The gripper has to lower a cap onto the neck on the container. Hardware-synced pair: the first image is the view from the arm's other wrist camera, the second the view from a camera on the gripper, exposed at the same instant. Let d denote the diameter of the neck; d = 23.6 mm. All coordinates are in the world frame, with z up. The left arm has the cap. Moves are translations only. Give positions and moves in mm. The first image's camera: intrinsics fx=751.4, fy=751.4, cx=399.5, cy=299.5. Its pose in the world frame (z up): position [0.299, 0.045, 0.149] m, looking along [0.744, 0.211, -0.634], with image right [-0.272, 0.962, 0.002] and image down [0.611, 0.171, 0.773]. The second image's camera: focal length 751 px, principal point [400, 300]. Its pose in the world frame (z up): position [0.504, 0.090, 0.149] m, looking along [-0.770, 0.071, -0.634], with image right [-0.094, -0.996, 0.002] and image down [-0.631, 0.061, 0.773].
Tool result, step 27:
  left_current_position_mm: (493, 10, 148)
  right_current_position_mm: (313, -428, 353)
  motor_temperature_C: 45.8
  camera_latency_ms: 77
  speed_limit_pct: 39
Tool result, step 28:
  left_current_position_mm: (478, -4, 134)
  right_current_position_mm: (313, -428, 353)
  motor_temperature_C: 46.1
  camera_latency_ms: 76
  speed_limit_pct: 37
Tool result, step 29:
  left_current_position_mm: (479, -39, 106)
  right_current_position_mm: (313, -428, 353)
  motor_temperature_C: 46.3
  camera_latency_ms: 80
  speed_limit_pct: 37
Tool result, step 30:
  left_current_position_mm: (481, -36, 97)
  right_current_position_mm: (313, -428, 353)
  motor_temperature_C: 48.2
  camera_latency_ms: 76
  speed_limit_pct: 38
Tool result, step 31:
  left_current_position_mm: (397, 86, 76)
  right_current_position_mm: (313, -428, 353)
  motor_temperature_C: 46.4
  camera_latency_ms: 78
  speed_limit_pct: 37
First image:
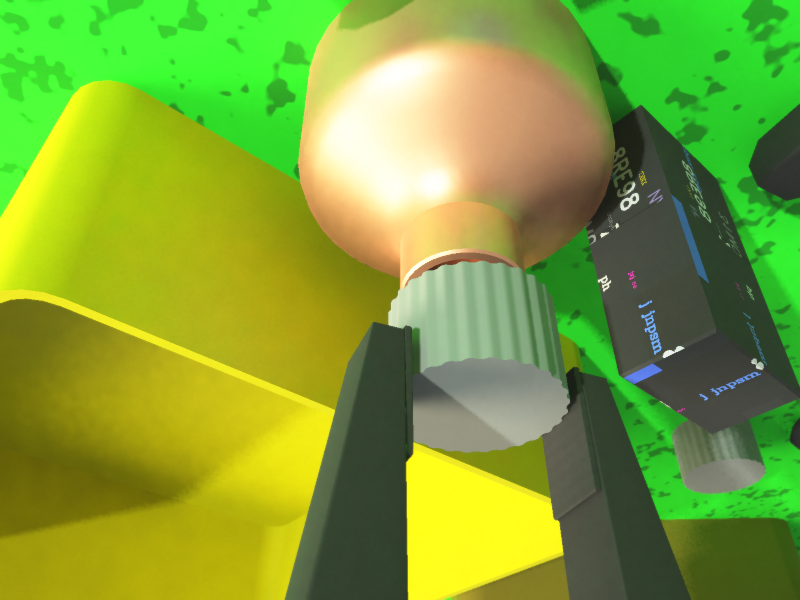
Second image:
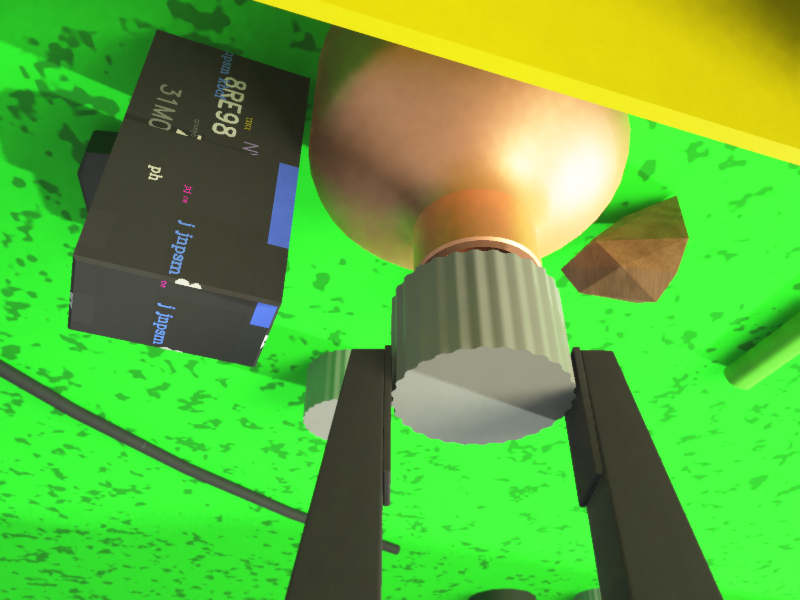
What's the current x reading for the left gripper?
397
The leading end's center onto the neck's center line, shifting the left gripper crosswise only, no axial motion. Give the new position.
(397, 85, 76)
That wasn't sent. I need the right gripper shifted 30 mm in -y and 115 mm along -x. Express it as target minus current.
(-115, -30, 0)
